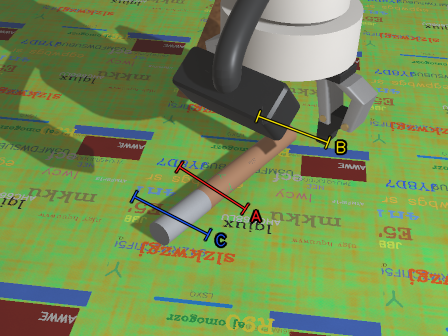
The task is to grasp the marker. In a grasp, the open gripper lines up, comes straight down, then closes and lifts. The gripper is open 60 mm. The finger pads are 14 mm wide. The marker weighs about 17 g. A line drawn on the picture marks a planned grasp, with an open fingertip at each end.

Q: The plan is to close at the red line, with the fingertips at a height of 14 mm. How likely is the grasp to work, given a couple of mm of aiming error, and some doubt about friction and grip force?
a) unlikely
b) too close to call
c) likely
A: a
